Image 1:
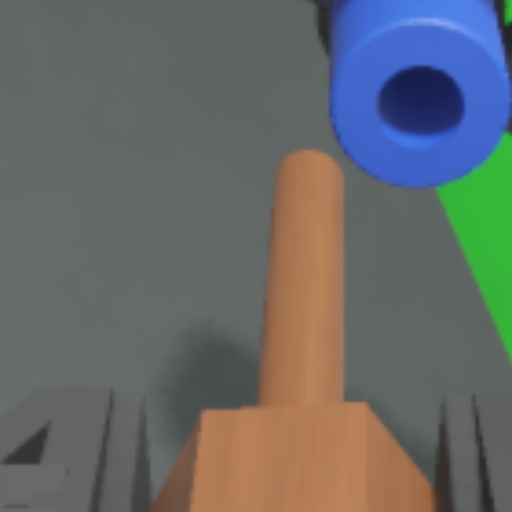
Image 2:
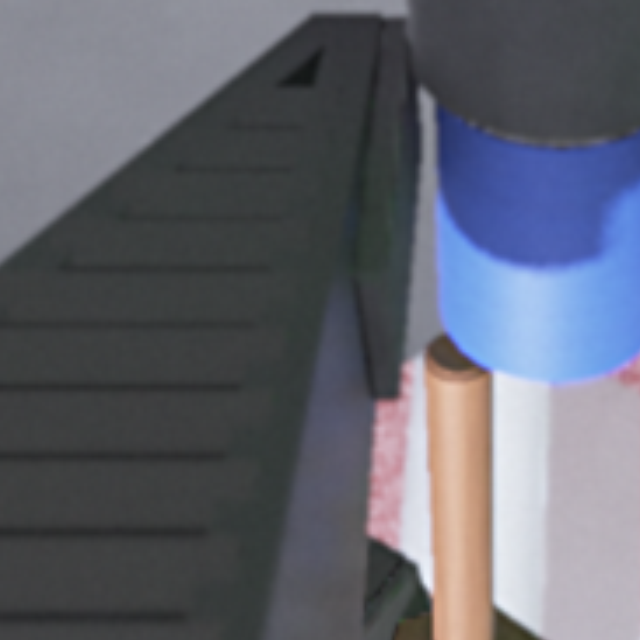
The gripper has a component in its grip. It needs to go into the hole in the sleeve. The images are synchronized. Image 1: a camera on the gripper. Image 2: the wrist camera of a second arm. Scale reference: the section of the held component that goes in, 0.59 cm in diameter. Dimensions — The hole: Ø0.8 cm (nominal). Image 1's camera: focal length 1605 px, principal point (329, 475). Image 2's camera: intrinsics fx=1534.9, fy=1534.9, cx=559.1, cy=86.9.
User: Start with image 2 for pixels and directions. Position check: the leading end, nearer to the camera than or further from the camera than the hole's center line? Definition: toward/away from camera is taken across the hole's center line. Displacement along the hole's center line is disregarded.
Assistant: Further
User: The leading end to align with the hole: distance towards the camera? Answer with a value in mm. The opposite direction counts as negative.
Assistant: 6.7
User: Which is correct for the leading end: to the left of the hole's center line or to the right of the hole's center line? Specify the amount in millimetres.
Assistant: Left, 7.3 mm
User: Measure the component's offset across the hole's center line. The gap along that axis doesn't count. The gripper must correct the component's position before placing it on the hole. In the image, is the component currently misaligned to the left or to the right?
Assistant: To the left
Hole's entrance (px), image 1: (420, 107)
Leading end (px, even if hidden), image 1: (308, 179)
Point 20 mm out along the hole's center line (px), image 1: (429, 212)
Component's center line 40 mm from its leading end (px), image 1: (297, 458)
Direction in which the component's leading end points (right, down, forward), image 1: [0.01, -0.60, 0.80]
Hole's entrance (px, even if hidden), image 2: (552, 302)
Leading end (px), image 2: (458, 351)
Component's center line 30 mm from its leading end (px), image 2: (463, 576)
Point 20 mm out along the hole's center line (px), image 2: (548, 479)
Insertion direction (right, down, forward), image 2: [0.02, -0.80, -0.60]
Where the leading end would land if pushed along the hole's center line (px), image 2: (455, 241)
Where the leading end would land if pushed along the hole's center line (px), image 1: (311, 118)
